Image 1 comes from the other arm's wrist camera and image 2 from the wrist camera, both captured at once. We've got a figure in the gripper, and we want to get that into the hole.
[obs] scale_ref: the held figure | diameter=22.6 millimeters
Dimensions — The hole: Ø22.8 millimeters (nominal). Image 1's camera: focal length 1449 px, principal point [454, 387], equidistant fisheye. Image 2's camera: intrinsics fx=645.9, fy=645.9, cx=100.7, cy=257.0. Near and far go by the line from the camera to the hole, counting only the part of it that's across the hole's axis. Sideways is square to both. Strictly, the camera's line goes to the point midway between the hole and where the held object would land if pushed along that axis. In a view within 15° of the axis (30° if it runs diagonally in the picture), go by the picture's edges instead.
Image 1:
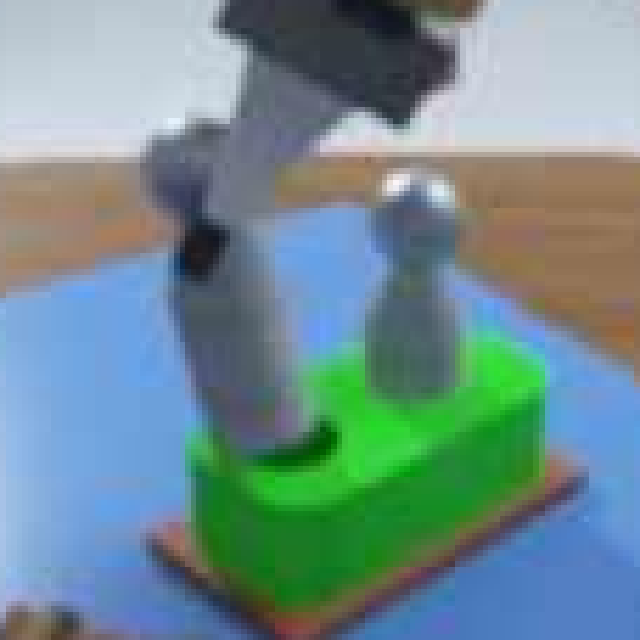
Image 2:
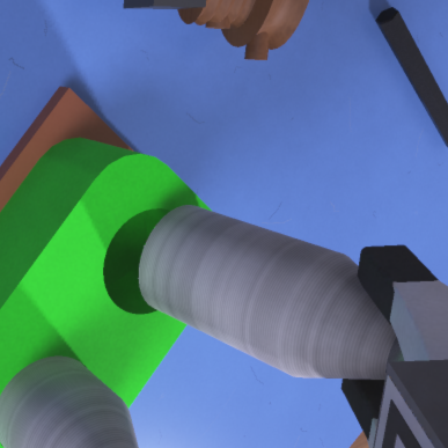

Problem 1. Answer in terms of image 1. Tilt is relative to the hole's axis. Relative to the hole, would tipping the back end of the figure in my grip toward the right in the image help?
Yes
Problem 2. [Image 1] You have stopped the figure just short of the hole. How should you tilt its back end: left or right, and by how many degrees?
Right, 11.7°
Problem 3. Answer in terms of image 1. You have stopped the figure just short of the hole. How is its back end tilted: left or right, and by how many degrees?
Left, 11.7°
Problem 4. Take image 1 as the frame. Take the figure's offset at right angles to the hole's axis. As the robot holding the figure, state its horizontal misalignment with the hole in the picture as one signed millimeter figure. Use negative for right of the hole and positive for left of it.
+4.4 mm
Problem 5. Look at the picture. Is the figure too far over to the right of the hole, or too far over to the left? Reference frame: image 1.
left
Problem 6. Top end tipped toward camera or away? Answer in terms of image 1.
away
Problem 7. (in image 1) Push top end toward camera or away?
toward
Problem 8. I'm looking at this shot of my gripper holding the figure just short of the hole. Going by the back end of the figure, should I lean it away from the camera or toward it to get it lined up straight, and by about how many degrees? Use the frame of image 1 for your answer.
Toward the camera, 6.1°
